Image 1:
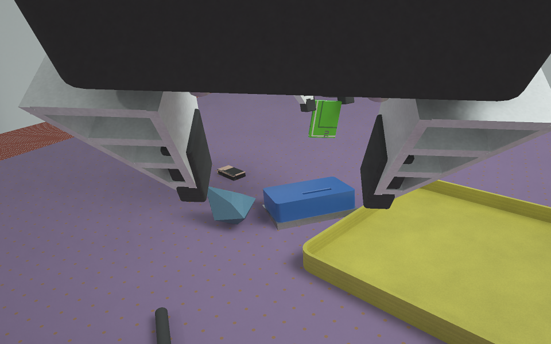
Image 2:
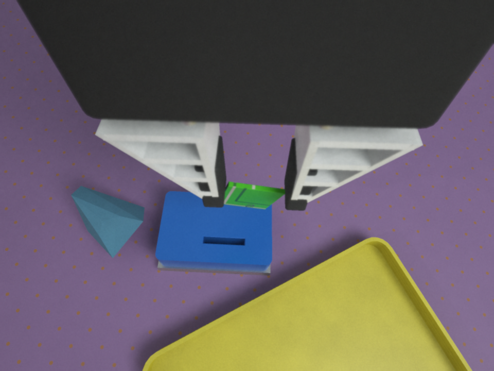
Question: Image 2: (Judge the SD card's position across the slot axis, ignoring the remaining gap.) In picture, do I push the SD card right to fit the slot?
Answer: No

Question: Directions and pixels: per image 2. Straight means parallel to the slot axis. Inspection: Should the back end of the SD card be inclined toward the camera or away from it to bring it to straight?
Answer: The back end should be inclined 11° away from the camera.

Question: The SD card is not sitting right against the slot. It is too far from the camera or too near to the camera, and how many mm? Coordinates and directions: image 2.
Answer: Too far from the camera, by 5.1 mm.

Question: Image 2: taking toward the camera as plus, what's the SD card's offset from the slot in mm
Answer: -5.1 mm

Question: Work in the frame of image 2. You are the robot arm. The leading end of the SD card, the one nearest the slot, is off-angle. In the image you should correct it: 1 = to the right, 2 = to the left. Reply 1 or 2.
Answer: 1

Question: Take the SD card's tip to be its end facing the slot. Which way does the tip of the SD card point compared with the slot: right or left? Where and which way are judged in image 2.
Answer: Left
